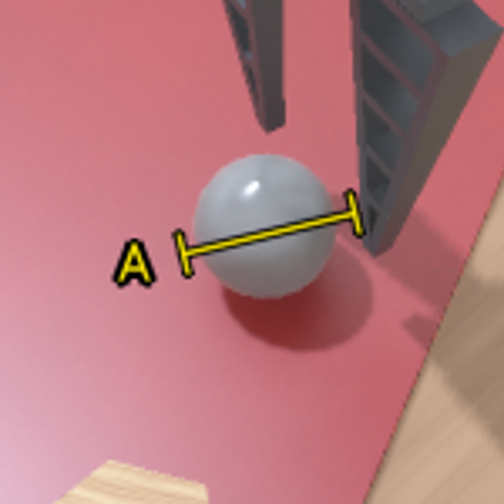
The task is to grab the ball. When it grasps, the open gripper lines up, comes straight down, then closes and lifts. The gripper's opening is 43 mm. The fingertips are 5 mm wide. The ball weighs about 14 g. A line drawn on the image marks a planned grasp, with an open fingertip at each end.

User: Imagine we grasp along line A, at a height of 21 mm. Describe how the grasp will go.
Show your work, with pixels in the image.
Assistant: Open fingertips: (183, 254) and (354, 213)
Way in: clear.
The fingers overlap it by 14 mm from their tips.
Width at the pads: 33 mm
Once gripped, the pads press on it about 15° from head-on.
Weight: about 14 g
Center of mass: (265, 225), 6 mm horizontally from the middle of where it's gripped
The pads can hold that.
Answer: It's held firmly, and lifts cleanly.
